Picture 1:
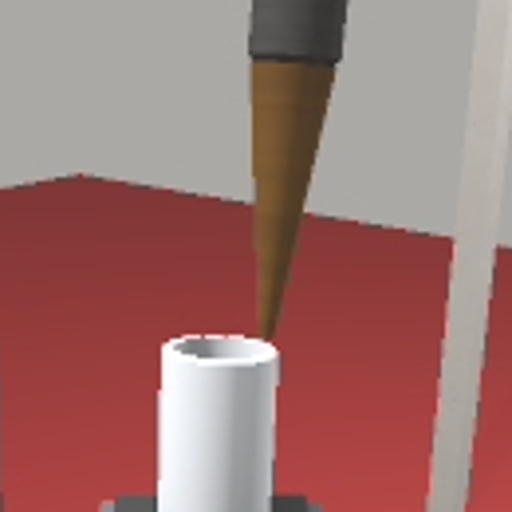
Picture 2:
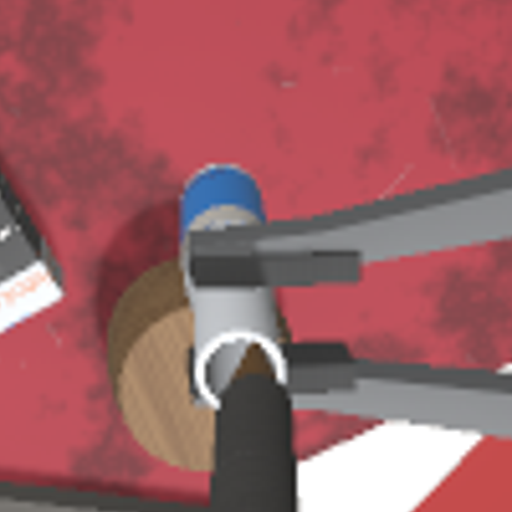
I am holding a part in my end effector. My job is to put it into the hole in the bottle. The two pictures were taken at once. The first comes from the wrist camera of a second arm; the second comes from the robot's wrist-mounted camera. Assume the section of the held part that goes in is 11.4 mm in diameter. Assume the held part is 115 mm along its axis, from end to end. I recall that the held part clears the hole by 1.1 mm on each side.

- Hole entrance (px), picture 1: (220, 348)
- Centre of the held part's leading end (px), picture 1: (265, 336)
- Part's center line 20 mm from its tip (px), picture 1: (280, 189)
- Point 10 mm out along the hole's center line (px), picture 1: (222, 277)
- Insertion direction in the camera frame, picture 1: [-0.02, 0.94, 0.33]
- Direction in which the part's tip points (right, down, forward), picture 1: [-0.08, 0.96, 0.28]
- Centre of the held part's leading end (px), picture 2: (255, 346)
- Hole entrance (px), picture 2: (240, 373)
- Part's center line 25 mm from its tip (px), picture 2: (254, 387)
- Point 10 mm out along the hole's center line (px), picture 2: (242, 393)
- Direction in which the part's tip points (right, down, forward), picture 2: [0.03, -0.37, 0.93]
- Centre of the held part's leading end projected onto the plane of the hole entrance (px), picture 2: (254, 342)
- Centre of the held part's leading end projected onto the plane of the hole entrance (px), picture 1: (264, 353)
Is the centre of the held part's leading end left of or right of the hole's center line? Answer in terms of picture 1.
Right
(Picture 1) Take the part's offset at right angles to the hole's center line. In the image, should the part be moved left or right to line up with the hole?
Left
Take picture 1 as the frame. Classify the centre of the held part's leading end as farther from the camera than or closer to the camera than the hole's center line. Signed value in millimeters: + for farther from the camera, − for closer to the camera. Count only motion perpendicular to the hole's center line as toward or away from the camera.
-2
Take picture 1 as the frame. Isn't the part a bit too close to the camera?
Yes
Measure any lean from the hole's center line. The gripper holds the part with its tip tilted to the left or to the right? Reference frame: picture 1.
The tip is tilted to the left.
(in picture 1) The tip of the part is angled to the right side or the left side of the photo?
It is angled to the left side.
